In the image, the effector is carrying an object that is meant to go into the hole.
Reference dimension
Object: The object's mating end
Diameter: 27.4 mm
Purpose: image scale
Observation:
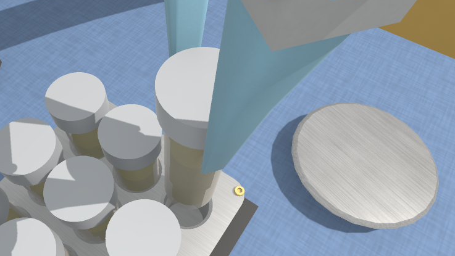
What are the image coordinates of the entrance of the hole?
[186, 203]

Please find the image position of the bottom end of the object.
[189, 186]

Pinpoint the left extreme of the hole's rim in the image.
[164, 199]

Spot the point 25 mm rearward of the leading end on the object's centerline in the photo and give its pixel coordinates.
[192, 167]

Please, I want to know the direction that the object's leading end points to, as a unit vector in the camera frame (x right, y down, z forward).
[0.01, 0.48, 0.88]

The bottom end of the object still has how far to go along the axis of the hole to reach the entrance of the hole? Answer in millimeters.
21 mm

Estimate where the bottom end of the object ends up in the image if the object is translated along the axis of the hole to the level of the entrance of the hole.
[187, 199]

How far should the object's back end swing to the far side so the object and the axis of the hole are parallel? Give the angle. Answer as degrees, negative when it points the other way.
0

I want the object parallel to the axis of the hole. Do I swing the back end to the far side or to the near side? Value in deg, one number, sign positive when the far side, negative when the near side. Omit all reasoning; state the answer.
0

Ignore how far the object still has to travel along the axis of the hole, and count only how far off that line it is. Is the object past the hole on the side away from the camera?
Yes

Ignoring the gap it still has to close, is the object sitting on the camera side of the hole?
No
